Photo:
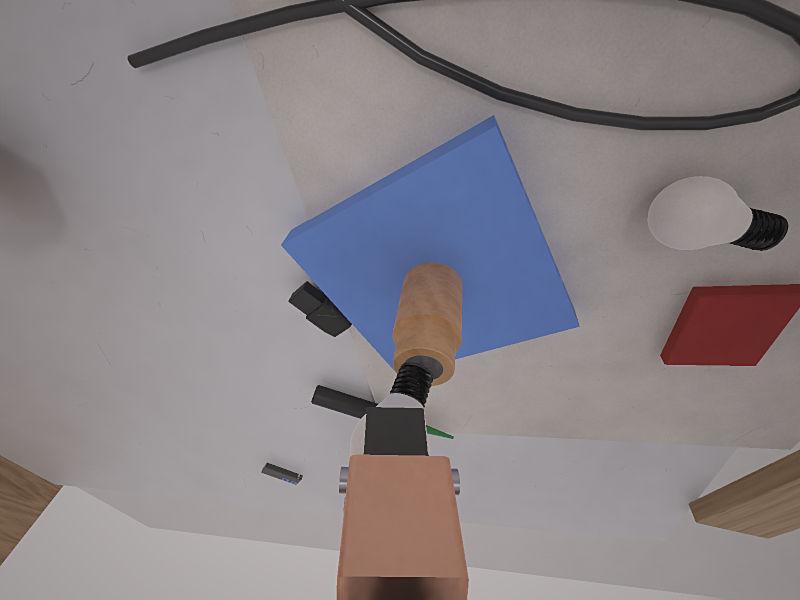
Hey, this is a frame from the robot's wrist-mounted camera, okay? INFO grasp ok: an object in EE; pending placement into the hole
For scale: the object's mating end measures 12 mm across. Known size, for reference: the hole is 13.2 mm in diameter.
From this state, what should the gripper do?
Swing the object's tail end 11° to the right and 6° nearer to the camera, pivoting on its leading end. Shift the object 1.9 mm to the right and 0.7 mm nearer to the camera. Then slide it straight in.
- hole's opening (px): (423, 368)
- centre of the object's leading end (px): (416, 372)
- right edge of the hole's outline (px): (443, 371)
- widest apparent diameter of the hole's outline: 40 px
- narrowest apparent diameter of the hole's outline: 25 px
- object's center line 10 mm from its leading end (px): (407, 398)
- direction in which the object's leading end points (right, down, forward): [0.34, -0.71, 0.62]
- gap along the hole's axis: 1.4 mm
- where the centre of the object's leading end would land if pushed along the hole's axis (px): (417, 369)
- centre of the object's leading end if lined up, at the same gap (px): (422, 371)
